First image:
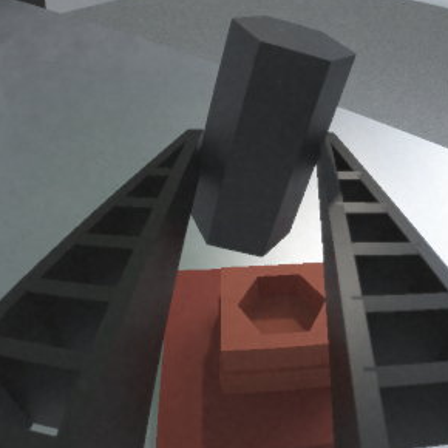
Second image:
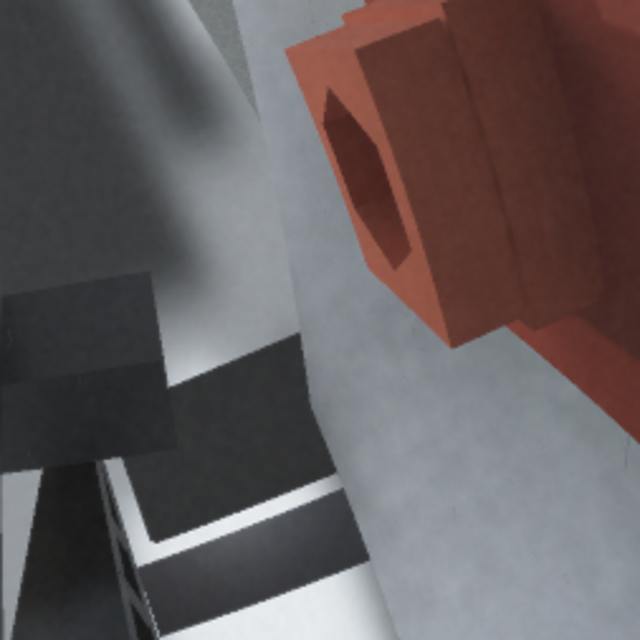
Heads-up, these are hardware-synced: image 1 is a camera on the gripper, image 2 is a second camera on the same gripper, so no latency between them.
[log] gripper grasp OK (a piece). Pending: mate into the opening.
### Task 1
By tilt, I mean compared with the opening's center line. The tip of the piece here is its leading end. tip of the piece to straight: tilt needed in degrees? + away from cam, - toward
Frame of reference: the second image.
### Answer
-5.5°
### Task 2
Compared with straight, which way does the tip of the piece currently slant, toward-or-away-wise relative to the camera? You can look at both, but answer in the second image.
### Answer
Away from the camera
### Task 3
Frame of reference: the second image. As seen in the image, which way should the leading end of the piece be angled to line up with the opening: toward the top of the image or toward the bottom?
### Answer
top
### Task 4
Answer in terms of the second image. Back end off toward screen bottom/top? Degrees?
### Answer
Toward screen top, 14.3°
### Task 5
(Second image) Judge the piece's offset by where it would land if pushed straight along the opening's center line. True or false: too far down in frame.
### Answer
True
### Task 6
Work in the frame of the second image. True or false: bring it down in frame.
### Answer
False
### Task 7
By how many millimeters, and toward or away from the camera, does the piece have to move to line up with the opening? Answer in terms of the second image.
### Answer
3 mm toward the camera.
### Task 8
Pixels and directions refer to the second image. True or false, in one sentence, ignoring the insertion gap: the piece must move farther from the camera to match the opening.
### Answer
False, it must not move farther from the camera.
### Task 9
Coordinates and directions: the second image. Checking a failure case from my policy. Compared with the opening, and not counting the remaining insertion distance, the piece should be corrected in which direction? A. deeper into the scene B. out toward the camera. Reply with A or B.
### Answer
B
